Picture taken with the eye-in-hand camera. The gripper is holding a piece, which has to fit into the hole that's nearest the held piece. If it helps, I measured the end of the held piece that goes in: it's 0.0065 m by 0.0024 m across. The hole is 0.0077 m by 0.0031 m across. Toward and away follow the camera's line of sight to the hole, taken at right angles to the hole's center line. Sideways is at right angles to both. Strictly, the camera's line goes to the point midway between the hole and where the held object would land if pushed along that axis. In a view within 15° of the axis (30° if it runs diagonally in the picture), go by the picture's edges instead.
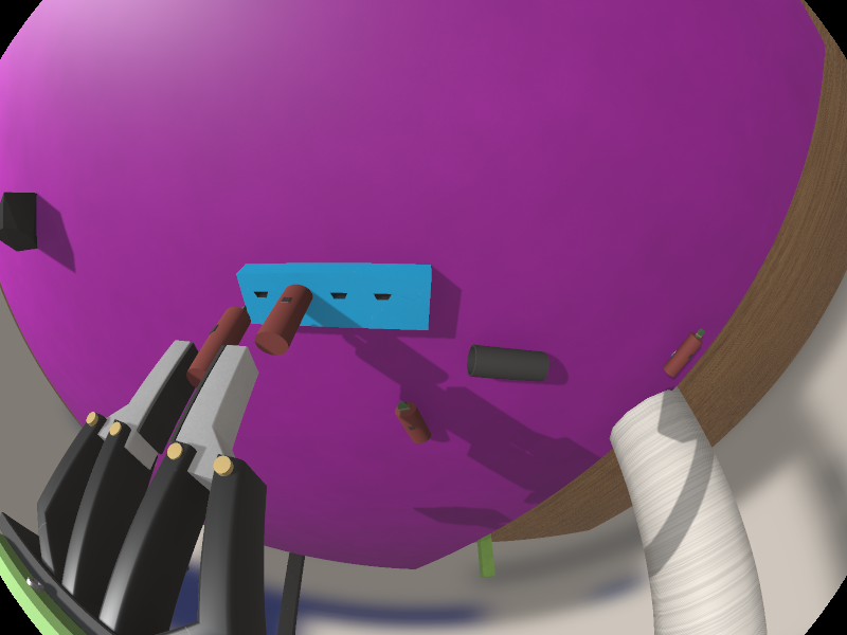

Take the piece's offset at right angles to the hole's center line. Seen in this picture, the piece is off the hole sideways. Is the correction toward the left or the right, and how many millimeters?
Toward the right, 2.7 mm
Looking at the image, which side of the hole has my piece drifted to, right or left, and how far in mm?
Left, 2.7 mm
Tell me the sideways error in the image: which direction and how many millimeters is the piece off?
Left, 2.7 mm
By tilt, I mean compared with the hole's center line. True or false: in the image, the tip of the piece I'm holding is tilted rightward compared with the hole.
False
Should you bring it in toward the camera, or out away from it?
Out away from it
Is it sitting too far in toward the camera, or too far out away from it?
Too far in toward the camera
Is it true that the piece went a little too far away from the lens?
No
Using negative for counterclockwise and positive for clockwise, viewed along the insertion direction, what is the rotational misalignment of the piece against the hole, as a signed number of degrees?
-29°
